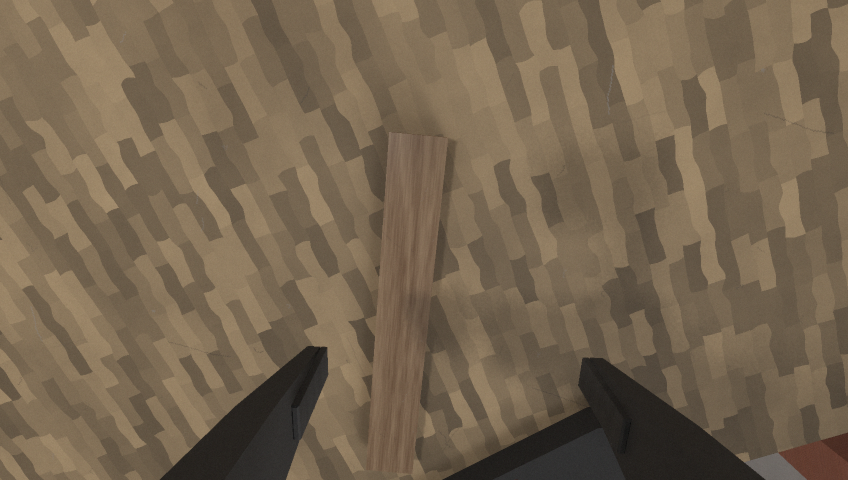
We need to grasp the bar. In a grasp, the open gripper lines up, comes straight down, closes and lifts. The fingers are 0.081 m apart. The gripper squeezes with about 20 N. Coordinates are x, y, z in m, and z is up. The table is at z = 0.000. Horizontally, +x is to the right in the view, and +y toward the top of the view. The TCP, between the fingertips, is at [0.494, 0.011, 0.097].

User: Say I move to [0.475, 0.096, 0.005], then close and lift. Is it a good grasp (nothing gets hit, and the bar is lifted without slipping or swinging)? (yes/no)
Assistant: no
